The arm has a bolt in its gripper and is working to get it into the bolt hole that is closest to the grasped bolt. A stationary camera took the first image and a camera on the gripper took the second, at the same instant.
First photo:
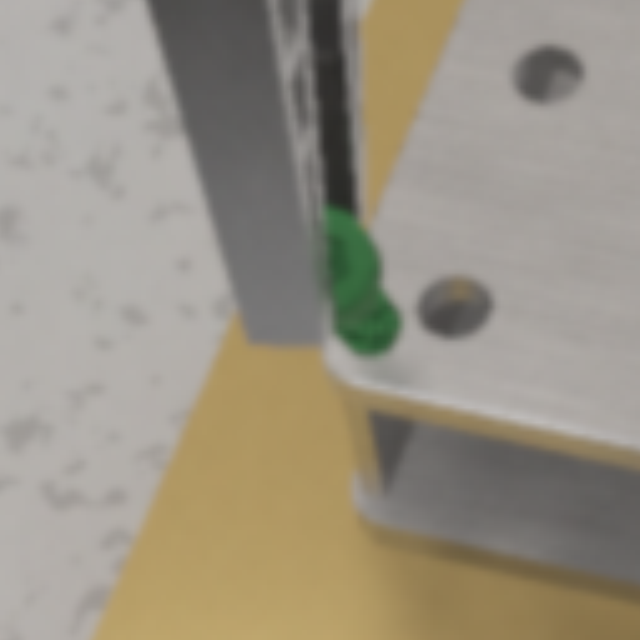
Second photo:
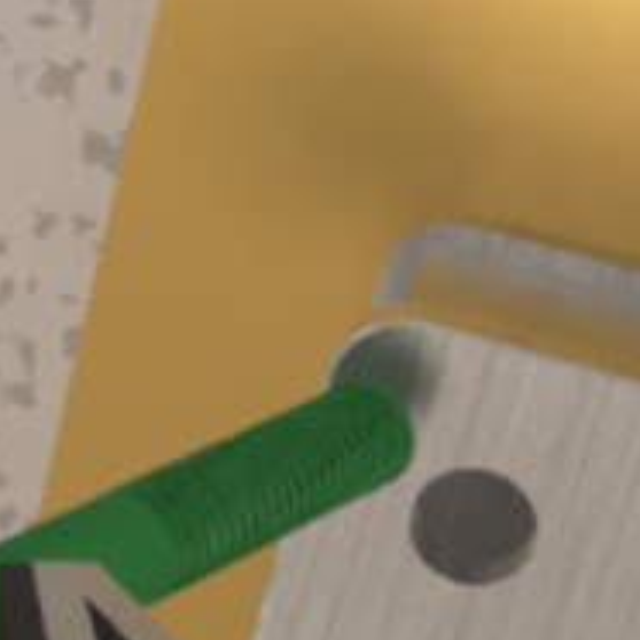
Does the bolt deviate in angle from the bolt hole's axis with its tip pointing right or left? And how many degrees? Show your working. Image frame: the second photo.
Tip at [370, 431]
20 mm back along its center line: [199, 514]
If it were straight, that would be at [330, 523]
The difference has a component of 129.3 px left
At about 15.48 px/mm, that's 129.3 / 15.48 = 8.4 mm
Its rear end leans asin(8.4 / 20) = 25° that way, so its tip points right
Answer: right, 25°
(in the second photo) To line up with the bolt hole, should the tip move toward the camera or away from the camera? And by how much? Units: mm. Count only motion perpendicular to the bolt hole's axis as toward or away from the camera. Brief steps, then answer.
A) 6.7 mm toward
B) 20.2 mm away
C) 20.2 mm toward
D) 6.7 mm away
The second photo: tip at [370, 431], bolt hole at [472, 527]
The first photo: tip at [370, 326], bolt hole at [454, 307]
Let g be the gap along the axis, d the offset away from the second photo's camera, and s the offset to the right in the second photo
s ≈ -9.1 mm
In the second photo it looks -4.8 mm out along the axis: 0.35 g + 0.94 d + 0.07 s = -4.8
In the first photo it looks -0.4 mm out along the axis: 0.57 g - 0.4 d + 0.72 s = -0.4
Solving: g = 6.1 mm, d = -6.7 mm
Answer: D
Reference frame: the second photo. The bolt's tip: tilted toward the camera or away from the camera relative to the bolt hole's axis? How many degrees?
toward, 10°
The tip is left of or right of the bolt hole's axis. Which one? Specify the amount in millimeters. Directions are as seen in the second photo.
left, 9.1 mm
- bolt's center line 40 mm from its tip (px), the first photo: [333, 280]
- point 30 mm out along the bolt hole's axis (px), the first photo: [430, 163]
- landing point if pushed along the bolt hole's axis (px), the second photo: [381, 407]
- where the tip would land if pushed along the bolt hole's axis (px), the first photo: [375, 354]
